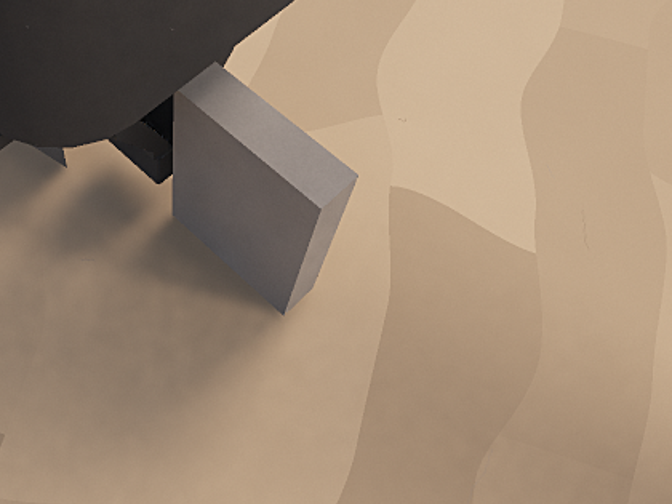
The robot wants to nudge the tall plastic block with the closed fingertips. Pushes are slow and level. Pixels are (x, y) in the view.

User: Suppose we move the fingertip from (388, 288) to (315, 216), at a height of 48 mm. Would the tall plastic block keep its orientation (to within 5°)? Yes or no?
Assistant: Yes
